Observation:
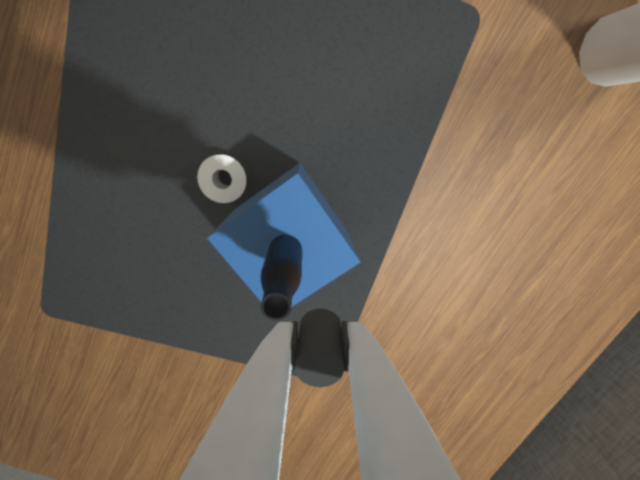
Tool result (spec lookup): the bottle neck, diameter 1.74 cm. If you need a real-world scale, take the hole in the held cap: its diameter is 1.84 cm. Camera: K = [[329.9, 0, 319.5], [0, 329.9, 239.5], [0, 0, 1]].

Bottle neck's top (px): (276, 307)
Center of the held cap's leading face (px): (320, 325)
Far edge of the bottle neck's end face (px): (275, 320)
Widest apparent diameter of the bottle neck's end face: 31 px
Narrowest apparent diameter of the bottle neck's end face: 27 px
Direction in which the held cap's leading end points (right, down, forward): [0.02, -0.41, 0.91]
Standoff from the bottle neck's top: 12.5 mm
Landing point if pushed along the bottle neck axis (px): (319, 313)
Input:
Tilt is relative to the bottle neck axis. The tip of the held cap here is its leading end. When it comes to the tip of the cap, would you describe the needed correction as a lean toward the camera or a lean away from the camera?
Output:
Away
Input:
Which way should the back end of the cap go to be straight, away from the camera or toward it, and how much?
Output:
Toward the camera, 7 degrees.
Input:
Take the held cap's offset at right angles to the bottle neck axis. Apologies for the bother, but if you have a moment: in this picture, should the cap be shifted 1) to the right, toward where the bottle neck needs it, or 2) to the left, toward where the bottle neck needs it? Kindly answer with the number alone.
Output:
2
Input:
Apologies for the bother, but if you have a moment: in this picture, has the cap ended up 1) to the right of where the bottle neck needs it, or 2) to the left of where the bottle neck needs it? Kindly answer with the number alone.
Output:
1
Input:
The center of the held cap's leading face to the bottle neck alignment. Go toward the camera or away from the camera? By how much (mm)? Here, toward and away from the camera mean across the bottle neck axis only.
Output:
Toward, 3.1 mm
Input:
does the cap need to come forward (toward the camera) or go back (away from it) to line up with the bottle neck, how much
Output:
forward, 3.1 mm
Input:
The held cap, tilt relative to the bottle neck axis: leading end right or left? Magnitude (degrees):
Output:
Right, 3°
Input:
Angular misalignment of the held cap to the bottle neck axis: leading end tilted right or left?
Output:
Right
